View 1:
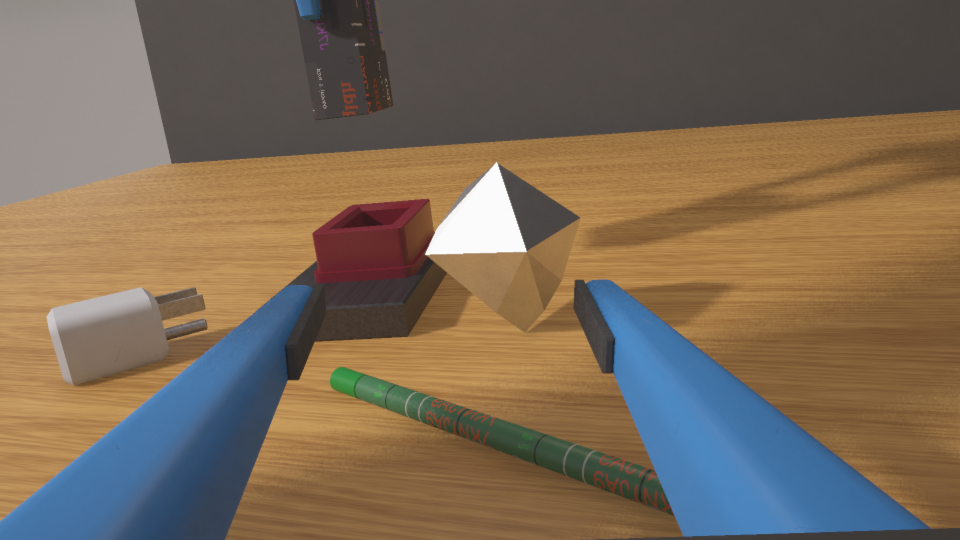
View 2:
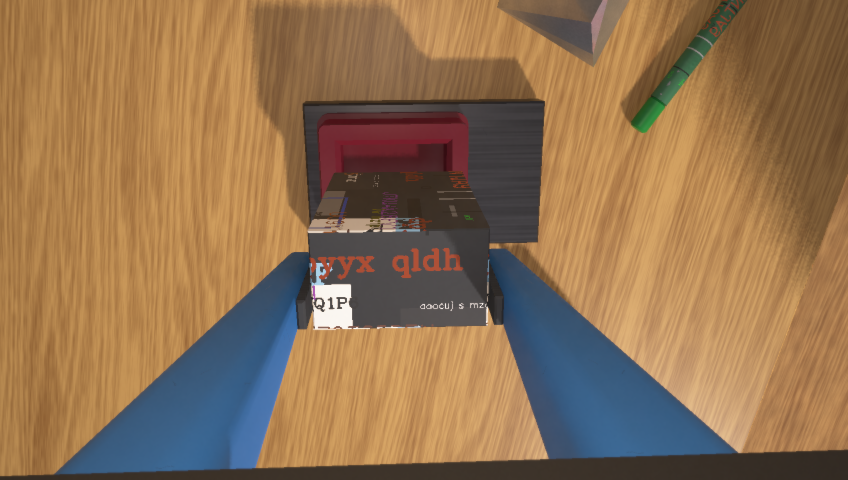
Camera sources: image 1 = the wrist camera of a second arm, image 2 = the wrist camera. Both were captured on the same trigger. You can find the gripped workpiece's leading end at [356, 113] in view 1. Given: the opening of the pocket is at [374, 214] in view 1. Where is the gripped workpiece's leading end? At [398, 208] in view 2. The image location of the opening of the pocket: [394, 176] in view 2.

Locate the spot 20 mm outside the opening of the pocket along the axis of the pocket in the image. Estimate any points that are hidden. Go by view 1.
[367, 170]

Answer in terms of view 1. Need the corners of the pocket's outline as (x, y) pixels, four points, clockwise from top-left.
[334, 227], [361, 207], [410, 203], [388, 223]

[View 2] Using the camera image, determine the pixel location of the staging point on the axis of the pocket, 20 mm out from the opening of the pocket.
[395, 188]

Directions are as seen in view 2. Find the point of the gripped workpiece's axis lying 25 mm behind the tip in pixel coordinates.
[399, 231]

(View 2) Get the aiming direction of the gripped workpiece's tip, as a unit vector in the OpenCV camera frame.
[-0.04, -0.31, 0.95]

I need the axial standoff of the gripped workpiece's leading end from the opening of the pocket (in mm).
45.0

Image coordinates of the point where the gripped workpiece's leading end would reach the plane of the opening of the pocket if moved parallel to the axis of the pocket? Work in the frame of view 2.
[396, 178]

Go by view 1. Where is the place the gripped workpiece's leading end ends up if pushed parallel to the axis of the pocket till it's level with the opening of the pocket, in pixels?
[372, 215]

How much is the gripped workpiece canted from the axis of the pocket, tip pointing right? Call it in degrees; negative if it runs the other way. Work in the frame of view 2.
1

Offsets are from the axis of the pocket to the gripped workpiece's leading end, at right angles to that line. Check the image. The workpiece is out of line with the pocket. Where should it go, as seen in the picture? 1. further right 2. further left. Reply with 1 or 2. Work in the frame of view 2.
2

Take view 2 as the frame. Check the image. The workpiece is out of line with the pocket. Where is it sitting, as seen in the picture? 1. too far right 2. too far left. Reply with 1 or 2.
1

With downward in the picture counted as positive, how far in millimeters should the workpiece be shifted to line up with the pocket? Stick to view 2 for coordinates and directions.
-0.8 mm

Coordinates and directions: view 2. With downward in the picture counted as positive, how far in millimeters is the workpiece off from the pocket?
+0.8 mm

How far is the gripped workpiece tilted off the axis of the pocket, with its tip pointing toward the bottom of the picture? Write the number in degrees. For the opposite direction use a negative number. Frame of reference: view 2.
-1
